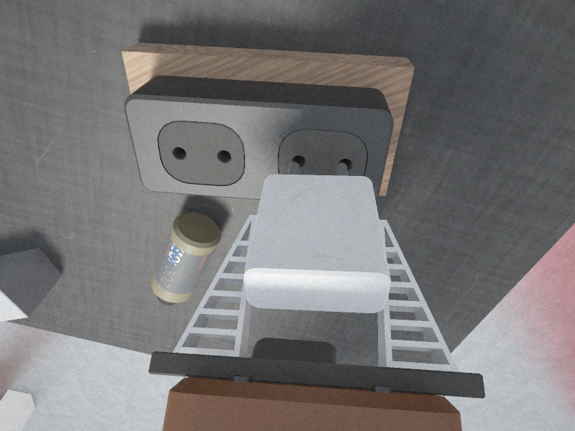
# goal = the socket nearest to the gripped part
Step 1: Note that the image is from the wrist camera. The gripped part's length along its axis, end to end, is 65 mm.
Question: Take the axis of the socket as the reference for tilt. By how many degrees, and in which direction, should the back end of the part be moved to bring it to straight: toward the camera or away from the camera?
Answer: 2.4°, toward the camera
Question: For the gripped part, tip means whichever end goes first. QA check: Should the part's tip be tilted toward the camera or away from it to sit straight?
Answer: The tip should be tilted 2.4° away from the camera.
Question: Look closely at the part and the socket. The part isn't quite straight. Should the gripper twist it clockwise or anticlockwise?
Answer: clockwise
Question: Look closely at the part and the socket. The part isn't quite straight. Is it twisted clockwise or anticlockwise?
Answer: anticlockwise
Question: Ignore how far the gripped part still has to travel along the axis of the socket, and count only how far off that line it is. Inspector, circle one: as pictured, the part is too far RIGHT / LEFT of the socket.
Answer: Left
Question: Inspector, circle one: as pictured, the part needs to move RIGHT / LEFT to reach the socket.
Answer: Right
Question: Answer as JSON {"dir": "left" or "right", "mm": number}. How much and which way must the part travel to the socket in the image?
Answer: {"dir": "right", "mm": 1.6}
